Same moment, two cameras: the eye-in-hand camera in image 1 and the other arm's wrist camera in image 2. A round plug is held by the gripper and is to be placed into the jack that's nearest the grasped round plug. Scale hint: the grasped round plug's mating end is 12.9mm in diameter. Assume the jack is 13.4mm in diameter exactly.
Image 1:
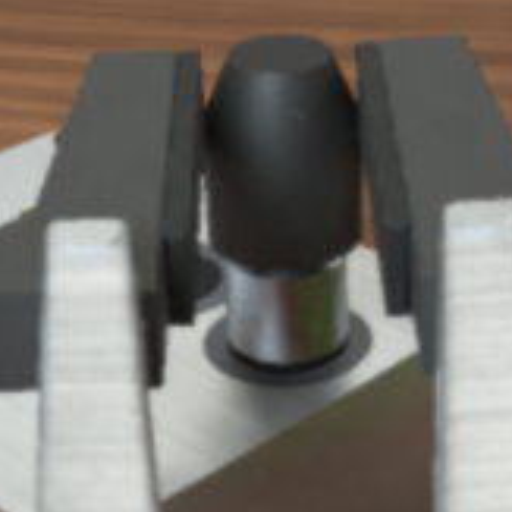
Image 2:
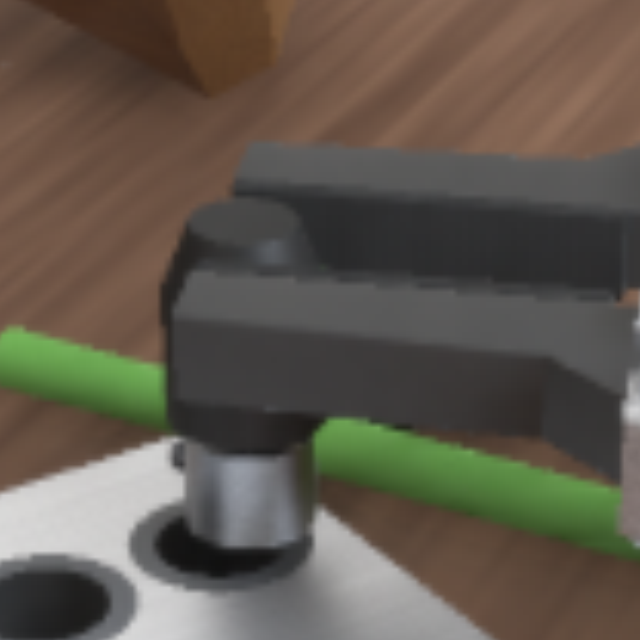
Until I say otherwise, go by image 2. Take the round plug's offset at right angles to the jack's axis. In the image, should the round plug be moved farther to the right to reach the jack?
No
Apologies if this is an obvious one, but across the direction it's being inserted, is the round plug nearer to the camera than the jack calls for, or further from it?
nearer
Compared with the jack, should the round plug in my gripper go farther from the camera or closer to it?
It should go farther from the camera.
